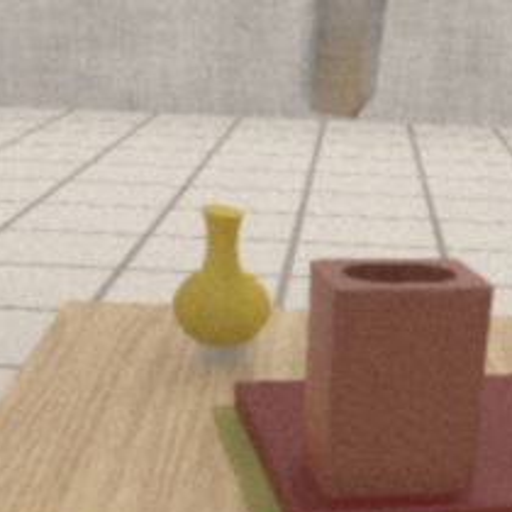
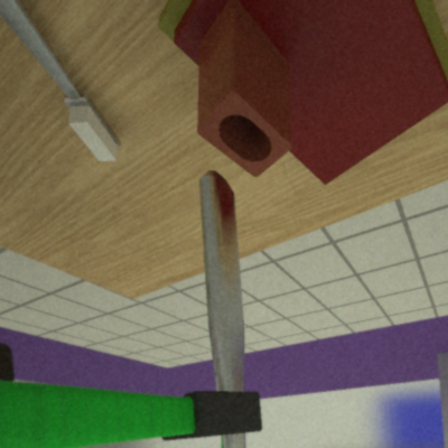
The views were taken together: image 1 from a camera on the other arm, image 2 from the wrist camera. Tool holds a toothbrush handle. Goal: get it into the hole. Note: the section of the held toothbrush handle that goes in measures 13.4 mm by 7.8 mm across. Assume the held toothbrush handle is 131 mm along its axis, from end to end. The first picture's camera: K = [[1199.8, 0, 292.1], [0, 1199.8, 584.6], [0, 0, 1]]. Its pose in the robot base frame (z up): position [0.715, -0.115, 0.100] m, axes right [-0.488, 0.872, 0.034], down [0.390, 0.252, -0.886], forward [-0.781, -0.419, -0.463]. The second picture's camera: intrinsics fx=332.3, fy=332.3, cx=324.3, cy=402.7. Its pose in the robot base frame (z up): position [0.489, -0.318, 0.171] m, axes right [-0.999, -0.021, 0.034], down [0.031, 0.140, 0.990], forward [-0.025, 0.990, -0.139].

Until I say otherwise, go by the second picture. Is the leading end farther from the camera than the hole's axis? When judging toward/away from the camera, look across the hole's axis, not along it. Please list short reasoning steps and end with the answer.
The second picture: leading end at (216, 178), hole at (245, 140)
The first picture: leading end at (332, 114), hole at (399, 272)
Let g be the gap along the axis, d the offset away from the second picture's camera, and s the offset to the right in the second picture
s ≈ -10.3 mm
In the second picture it looks 11.9 mm out along the axis: 0.7 g + 0.72 d + 0.03 s = 11.9
In the first picture it looks 25.4 mm out along the axis: 0.98 g - 0.14 d + 0.17 s = 25.4
Solving: g = 26.5 mm, d = -8.8 mm
=> no

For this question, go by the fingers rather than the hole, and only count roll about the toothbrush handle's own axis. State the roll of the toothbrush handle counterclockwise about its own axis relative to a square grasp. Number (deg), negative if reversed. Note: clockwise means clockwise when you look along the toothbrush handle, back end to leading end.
-12

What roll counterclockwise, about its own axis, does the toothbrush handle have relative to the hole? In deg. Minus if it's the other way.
-12

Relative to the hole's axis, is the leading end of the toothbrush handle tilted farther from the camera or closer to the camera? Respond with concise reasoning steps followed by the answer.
If it were straight, the toothbrush handle would be seen about 49° from end-on
It's seen about 52° from end-on
Its back end leans 52 - 49 = 3° farther from the camera, so its leading end points closer to the camera
=> closer
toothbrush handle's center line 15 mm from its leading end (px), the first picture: (344, 17)
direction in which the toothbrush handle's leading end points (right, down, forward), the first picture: [-0.12, 0.89, 0.44]
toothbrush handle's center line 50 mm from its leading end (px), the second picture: (226, 319)
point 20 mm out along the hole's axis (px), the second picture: (245, 186)
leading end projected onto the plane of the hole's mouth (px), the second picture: (217, 111)
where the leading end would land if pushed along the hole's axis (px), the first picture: (325, 272)

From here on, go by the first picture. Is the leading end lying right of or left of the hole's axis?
left

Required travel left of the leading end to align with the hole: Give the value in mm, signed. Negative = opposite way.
-13.3
